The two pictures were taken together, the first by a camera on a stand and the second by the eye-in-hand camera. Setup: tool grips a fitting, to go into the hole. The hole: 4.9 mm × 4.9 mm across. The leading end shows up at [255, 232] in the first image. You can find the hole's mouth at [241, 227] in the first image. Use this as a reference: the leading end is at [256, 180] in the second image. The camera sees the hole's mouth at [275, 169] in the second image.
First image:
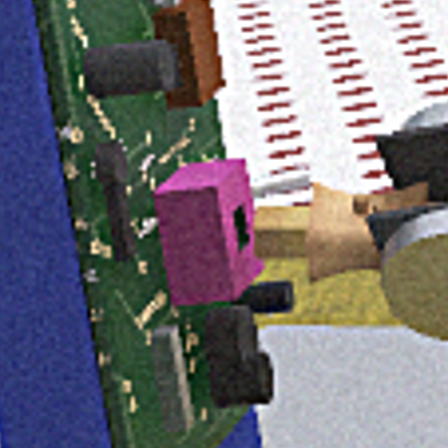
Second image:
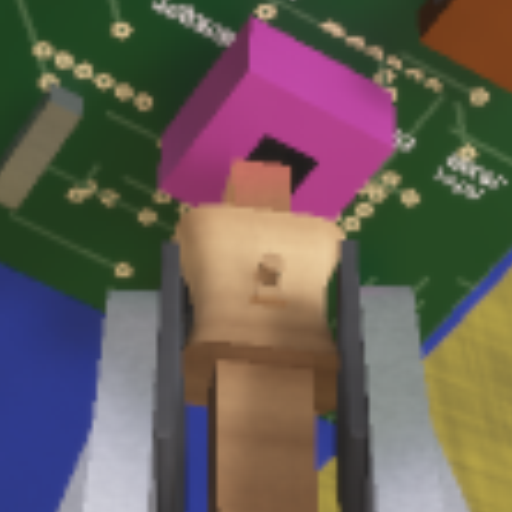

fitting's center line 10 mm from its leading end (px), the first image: [344, 232]
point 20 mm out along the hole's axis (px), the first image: [413, 208]
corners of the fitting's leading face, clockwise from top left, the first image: [256, 205], [258, 236], [254, 259], [252, 227]
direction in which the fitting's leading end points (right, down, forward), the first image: [-1.00, 0.00, 0.01]
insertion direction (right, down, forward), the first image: [-0.98, 0.12, 0.16]
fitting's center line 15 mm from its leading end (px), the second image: [259, 336]
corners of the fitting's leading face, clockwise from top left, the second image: [233, 158], [289, 164], [277, 202], [222, 195]
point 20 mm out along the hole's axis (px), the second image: [272, 341]
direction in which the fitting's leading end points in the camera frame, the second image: [0.03, -0.81, 0.59]
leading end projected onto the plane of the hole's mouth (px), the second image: [256, 164]
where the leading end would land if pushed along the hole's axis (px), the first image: [238, 234]

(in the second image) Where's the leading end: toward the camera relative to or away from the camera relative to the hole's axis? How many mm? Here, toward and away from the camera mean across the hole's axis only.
0.4 mm toward

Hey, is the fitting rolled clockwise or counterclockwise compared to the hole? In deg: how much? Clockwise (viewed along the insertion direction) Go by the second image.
21° counterclockwise

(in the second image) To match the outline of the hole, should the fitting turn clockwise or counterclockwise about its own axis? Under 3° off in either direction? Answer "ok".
clockwise

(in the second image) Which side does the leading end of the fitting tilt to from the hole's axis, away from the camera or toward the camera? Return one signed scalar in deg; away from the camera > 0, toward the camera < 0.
-11
